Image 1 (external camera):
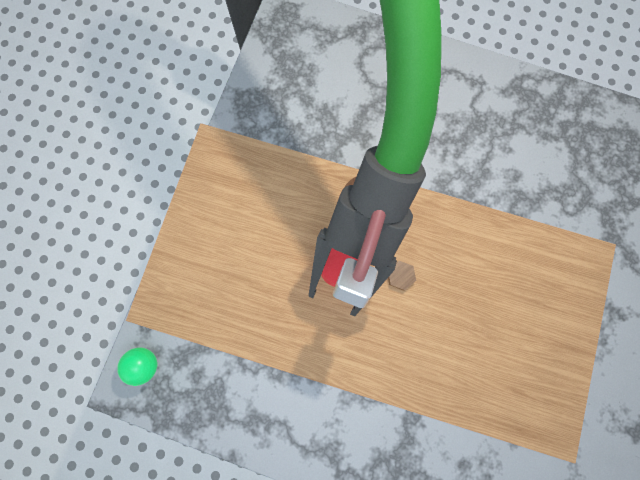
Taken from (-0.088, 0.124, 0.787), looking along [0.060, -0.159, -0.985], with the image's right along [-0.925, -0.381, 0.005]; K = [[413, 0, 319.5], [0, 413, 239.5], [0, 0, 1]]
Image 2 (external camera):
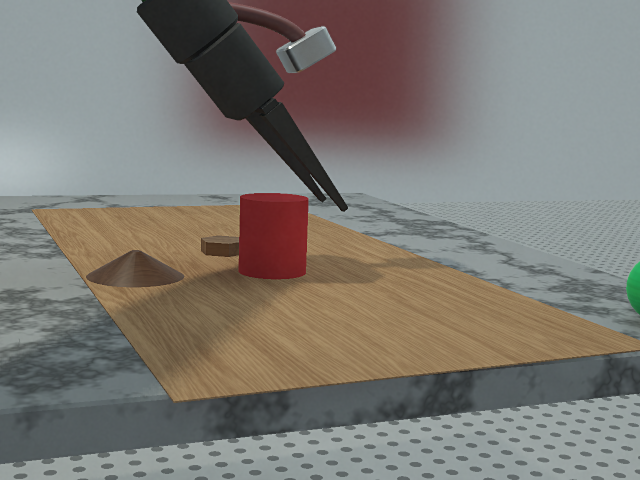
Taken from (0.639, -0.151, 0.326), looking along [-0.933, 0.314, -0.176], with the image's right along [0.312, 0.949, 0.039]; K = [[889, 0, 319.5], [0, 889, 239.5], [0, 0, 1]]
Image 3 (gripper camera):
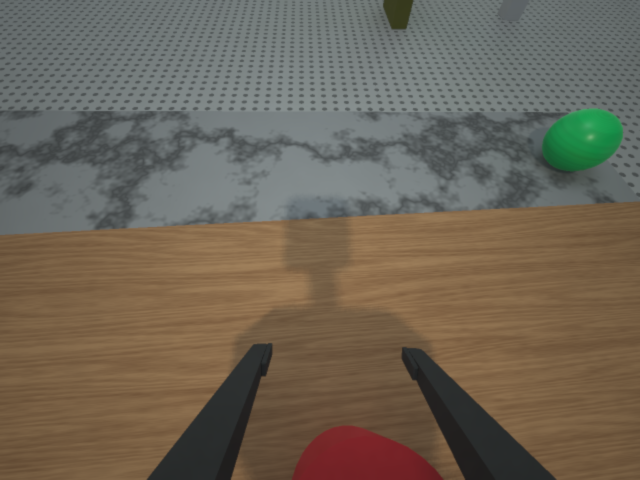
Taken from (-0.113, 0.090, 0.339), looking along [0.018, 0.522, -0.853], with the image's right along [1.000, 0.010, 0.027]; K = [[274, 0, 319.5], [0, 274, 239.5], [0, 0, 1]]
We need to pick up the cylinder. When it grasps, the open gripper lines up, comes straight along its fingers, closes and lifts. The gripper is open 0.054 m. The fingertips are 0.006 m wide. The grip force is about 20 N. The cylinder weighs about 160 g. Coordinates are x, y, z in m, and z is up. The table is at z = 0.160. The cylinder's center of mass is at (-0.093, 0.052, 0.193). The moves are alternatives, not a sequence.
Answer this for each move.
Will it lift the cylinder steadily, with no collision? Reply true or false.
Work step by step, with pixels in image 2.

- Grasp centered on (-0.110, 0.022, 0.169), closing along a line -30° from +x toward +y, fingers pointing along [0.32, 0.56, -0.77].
Open fingertips: (224, 264) and (242, 253)
Their height above the table: 0.009 m
Way in: clear.
Between the pads: nothing. They close 0.005 m to the side of it.
Answer: false

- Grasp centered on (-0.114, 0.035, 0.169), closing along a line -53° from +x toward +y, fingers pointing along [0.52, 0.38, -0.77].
Open fingertips: (226, 262) and (266, 253)
Their height above the table: 0.009 m
Way in: clear.
The fingers overlap it by 0.006 m from their tips.
They meet a corner or a slope.
That's too steep for friction to hold.
Answer: false
